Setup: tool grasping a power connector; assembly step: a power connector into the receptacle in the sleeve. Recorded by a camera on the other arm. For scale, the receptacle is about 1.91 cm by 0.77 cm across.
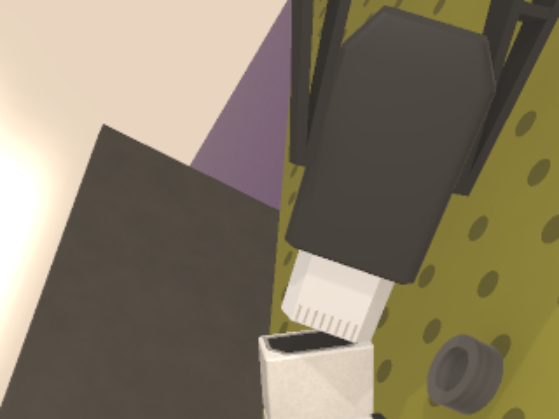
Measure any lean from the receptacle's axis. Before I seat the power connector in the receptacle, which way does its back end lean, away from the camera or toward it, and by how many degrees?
Toward the camera, by 6 degrees.
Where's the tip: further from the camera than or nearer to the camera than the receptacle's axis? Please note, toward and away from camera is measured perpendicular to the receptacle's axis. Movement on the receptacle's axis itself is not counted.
Nearer
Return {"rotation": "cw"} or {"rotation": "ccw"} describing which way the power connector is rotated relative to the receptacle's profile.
{"rotation": "cw"}
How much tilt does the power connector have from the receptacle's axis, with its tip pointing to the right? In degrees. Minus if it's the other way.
-18
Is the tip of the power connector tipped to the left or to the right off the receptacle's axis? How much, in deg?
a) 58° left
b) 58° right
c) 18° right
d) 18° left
d
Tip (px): (325, 323)
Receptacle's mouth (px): (314, 340)
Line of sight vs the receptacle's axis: 63°
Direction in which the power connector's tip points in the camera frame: [-0.22, 0.78, 0.58]
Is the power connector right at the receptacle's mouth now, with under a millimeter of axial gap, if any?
No
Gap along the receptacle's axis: 7.9 mm
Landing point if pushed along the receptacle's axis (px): (326, 359)
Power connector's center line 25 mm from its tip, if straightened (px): (322, 198)
